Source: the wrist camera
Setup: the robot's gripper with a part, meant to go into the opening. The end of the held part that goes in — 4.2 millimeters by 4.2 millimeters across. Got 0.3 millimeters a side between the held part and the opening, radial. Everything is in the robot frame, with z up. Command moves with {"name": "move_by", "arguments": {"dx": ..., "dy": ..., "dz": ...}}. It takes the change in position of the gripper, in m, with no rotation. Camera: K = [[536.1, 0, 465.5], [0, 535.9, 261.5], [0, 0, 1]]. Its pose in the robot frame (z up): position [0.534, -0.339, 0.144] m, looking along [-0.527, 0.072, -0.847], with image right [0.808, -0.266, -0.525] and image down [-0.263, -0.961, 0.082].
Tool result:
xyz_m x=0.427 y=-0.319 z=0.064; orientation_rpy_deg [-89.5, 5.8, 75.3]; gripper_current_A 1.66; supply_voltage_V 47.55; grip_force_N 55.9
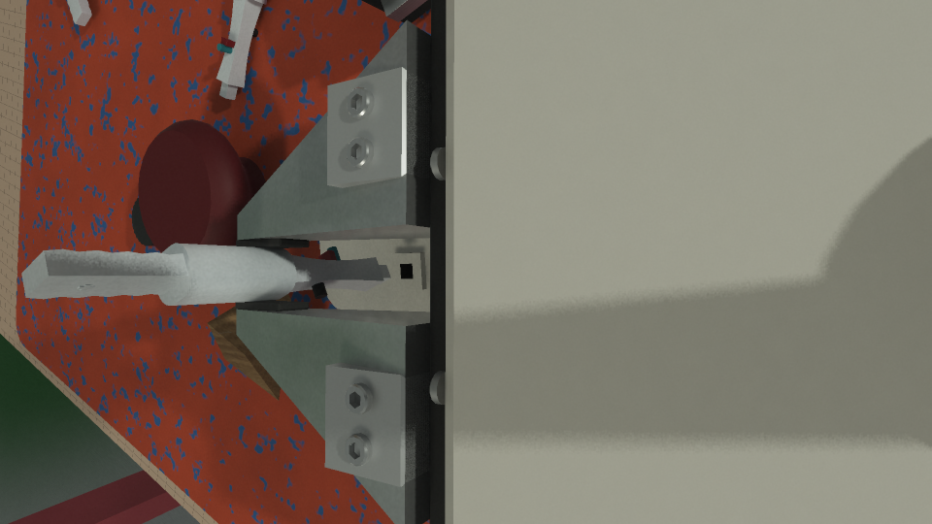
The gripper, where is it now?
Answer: x=0.427 y=-0.319 z=0.064

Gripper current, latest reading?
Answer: 1.66 A

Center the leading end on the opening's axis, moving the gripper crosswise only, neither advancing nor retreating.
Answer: {"name": "move_by", "arguments": {"dx": 0.001, "dy": 0.000, "dz": 0.000}}

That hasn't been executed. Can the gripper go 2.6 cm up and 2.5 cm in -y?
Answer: {"name": "move_by", "arguments": {"dx": 0.000, "dy": -0.025, "dz": 0.026}}
